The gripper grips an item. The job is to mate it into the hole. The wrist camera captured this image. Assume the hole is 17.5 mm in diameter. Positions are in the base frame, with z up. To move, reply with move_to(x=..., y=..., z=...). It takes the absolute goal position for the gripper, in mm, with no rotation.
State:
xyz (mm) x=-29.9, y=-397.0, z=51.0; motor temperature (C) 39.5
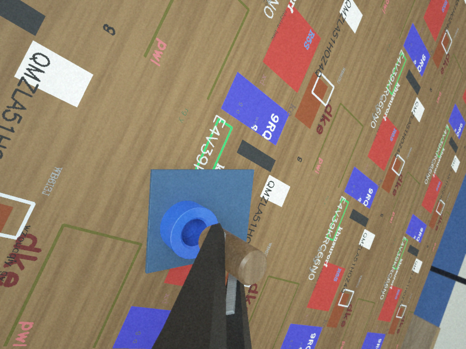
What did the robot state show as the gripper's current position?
x=-29.9, y=-397.0, z=51.0
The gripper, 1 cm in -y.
move_to(x=-29.9, y=-407.0, z=51.0)
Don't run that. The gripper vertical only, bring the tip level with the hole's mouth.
move_to(x=-29.9, y=-397.0, z=35.9)
